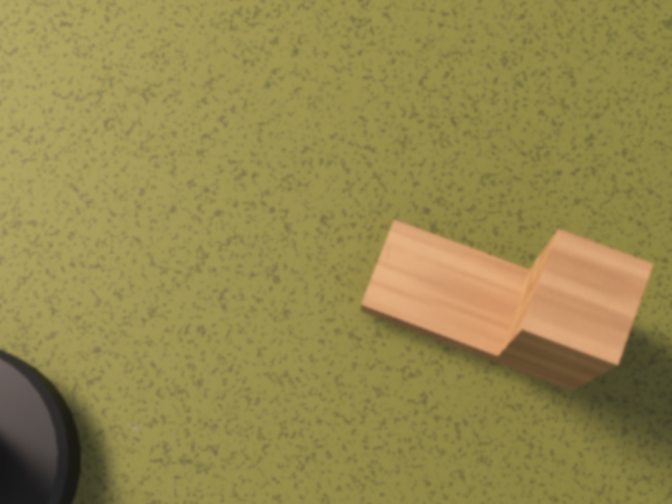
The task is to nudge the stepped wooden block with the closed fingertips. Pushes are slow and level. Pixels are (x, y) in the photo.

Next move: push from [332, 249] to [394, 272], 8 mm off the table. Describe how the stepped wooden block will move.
It slides along with almost no turn.
